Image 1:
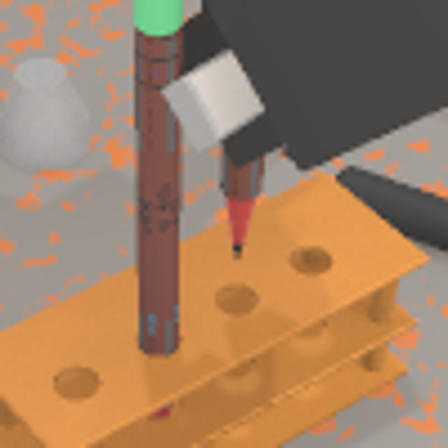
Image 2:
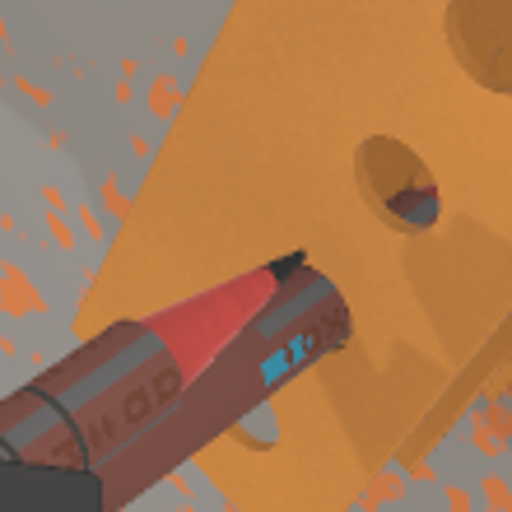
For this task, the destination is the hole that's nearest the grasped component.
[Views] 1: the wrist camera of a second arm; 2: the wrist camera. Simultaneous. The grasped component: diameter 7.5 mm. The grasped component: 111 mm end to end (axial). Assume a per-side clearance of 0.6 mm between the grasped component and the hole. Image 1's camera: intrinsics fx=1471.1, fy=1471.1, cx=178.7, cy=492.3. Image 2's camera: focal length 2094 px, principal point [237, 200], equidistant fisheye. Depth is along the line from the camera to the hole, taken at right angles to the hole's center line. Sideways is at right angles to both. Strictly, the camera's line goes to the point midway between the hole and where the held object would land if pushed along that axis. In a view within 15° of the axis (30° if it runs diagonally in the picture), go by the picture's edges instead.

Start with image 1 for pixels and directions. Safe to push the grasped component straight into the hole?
Yes. It's lined up and straight, so slide it straight in.
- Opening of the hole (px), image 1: [236, 299]
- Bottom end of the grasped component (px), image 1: [237, 257]
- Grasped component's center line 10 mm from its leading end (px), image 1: [239, 216]
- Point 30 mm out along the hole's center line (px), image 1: [243, 176]
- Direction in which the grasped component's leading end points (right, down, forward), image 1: [-0.01, 0.62, 0.78]
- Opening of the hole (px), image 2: [395, 185]
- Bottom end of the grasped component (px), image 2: [303, 253]
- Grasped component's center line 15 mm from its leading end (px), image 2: [164, 352]
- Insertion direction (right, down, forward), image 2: [0.67, -0.45, 0.59]
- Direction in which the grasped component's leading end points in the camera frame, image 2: [0.67, -0.45, 0.59]
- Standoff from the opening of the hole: 11 mm
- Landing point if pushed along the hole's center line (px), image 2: [394, 188]
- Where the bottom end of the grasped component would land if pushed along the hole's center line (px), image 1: [235, 300]

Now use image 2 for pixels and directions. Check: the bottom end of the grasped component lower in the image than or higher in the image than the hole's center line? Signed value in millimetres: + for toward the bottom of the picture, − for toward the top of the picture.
0
